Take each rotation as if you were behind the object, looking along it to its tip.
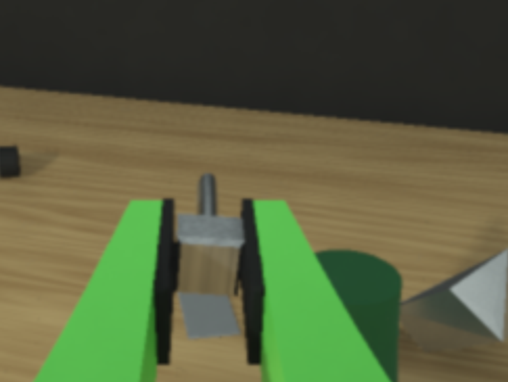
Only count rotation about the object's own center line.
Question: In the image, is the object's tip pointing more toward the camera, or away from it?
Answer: Away
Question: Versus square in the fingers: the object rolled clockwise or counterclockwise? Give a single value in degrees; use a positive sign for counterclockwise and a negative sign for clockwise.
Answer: -5
